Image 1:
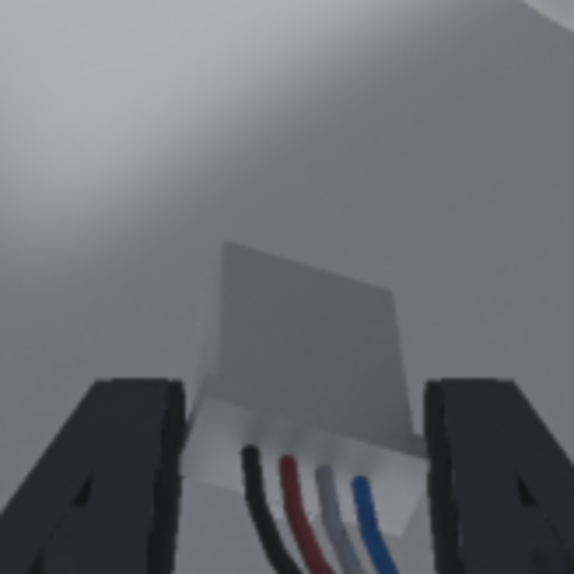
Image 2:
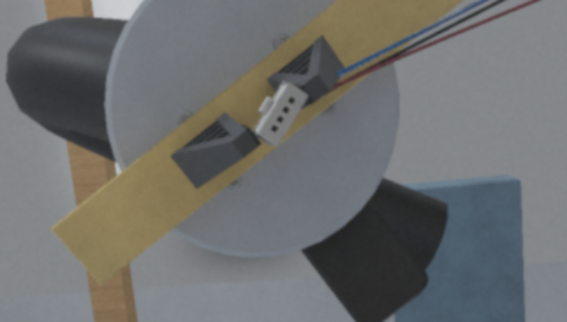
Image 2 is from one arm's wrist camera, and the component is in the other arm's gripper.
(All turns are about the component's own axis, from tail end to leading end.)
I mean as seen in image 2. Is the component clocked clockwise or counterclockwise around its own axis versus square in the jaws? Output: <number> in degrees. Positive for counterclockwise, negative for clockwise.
20
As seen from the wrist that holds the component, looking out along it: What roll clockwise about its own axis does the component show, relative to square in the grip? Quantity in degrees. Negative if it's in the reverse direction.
20
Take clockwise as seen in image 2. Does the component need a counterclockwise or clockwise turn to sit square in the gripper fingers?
clockwise
